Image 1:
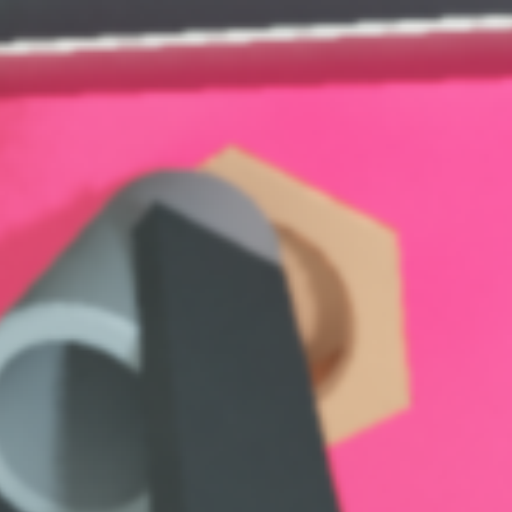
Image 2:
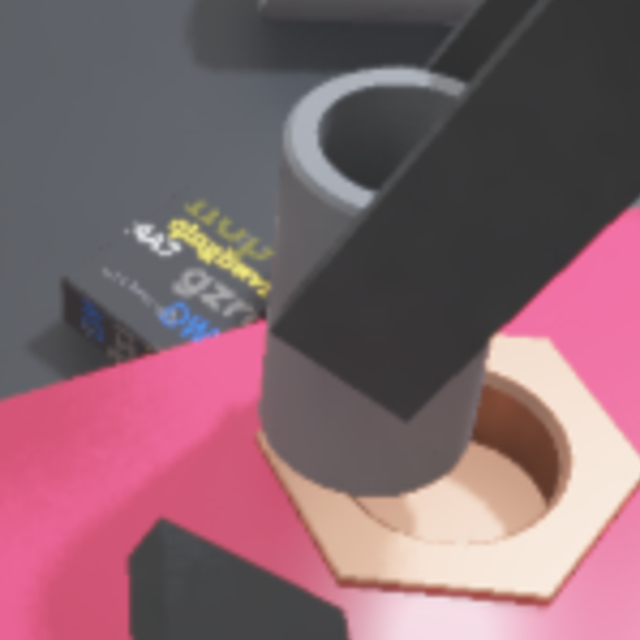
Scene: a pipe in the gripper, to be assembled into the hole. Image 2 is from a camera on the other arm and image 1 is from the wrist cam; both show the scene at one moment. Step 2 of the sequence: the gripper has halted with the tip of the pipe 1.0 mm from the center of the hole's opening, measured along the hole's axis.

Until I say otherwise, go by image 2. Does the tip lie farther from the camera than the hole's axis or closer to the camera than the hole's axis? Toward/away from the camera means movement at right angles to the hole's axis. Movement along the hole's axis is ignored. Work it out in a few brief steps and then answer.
Image 2: tip at x=365, y=414, hole at x=450, y=449
Image 1: tip at x=185, y=260, hole at x=247, y=319
Let g be the gap along the axis, d the offset away from image 2's camera, and s the offset to the right in image 2
s ≈ -12.0 mm
In image 2 it looks 3.3 mm out along the axis: 0.67 g + 0.74 d + 0.03 s = 3.3
In image 1 it looks -2.1 mm out along the axis: 0.48 g - 0.87 d - 0.07 s = -2.1
Solving: g = 1.1 mm, d = 4.0 mm
=> Farther
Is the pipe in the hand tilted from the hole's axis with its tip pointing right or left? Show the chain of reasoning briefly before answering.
Tip at x=365, y=414
30 mm back along its center line: x=390, y=251
If it were straight, that would be at x=376, y=249
The difference has a component of 14.2 px right
At about 8.05 px/mm, that's 14.2 / 8.05 = 1.8 mm
Its back end leans asin(1.8 / 30) = 3° that way, so its tip points left
=> Left
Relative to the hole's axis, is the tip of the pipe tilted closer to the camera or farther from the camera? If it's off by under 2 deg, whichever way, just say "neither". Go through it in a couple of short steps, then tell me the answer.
If it were straight, the pipe would be seen about 43° from end-on
It's seen about 43° from end-on
Its back end leans 43 - 43 = 0°
=> neither
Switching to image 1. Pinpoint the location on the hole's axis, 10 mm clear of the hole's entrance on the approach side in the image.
x=228, y=348
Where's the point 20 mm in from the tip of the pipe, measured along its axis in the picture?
x=146, y=319
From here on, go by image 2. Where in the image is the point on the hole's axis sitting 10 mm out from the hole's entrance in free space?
x=457, y=398
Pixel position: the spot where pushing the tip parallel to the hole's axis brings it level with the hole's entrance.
x=364, y=419
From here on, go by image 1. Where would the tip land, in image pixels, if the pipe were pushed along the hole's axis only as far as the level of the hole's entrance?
x=187, y=258
